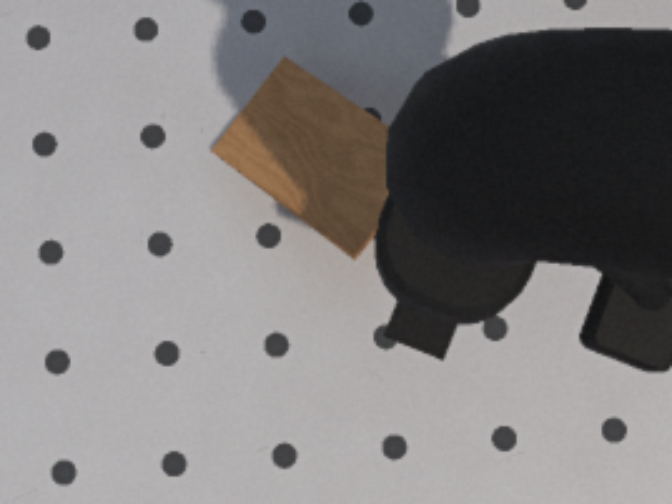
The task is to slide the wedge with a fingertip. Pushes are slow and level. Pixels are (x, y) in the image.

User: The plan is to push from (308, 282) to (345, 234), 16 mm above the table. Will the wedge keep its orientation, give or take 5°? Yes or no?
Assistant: No
